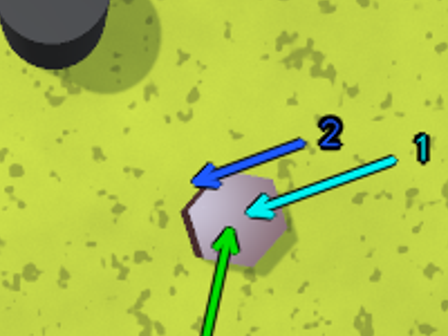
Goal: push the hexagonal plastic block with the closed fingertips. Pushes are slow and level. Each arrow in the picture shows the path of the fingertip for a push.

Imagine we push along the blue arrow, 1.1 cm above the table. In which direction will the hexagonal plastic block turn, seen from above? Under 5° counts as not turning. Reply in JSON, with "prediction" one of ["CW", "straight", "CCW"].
{"prediction": "CCW"}

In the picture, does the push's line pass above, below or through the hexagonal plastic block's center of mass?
Above it

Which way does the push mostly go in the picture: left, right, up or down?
left

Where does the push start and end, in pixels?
From [301, 143] to [197, 181]
